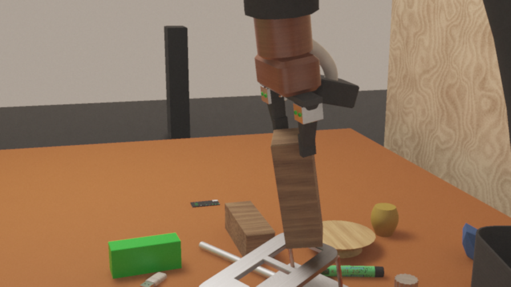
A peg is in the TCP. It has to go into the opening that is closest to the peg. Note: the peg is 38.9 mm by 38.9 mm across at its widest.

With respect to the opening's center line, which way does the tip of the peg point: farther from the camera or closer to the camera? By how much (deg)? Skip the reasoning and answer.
farther, 2°

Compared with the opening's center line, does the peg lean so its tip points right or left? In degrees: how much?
0°

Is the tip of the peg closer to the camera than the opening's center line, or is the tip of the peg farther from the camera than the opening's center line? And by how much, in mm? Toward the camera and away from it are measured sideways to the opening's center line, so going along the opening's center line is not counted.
farther, 11.2 mm

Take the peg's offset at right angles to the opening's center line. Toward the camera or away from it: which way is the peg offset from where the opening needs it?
Away

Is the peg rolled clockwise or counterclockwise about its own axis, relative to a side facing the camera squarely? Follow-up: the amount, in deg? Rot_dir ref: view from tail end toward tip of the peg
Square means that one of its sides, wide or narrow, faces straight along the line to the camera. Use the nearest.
clockwise, 6°

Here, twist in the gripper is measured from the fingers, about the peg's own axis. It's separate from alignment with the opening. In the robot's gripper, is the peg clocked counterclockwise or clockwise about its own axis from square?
clockwise

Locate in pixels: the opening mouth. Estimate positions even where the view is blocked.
(295, 252)

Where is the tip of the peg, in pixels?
(305, 238)

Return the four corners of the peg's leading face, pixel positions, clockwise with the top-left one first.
(289, 229), (322, 227), (321, 246), (287, 249)

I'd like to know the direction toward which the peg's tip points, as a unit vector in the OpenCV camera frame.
[0.15, 0.90, 0.41]

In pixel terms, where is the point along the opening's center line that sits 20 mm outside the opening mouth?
(292, 236)

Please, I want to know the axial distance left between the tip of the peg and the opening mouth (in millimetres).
9.7 mm

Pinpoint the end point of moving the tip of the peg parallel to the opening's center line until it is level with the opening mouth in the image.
(306, 245)
